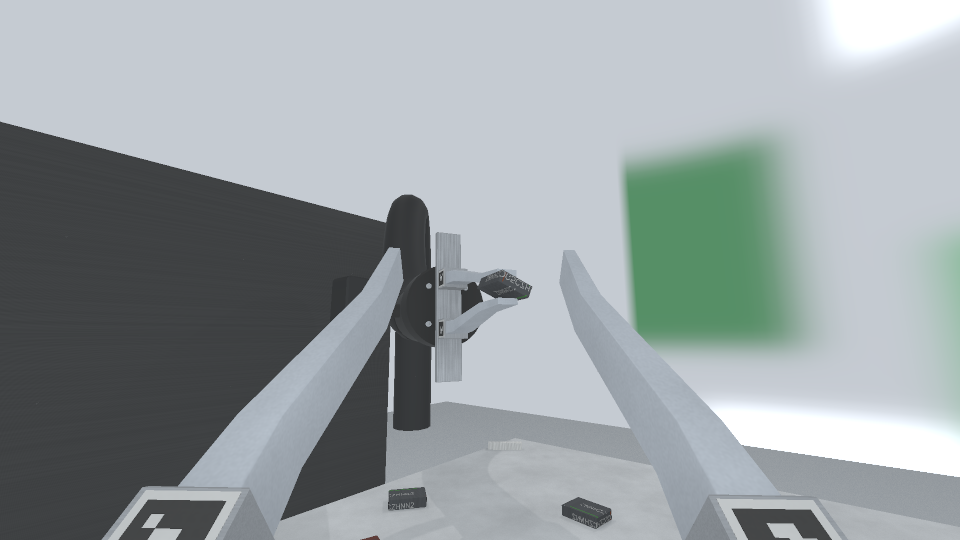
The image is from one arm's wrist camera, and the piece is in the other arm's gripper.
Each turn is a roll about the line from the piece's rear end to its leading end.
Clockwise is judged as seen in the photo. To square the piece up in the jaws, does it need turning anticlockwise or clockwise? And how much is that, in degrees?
25° anticlockwise
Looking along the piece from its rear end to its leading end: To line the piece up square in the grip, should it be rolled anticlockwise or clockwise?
Clockwise
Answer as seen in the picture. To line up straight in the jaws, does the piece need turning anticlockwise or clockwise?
Anticlockwise
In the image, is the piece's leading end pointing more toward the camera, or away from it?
Toward
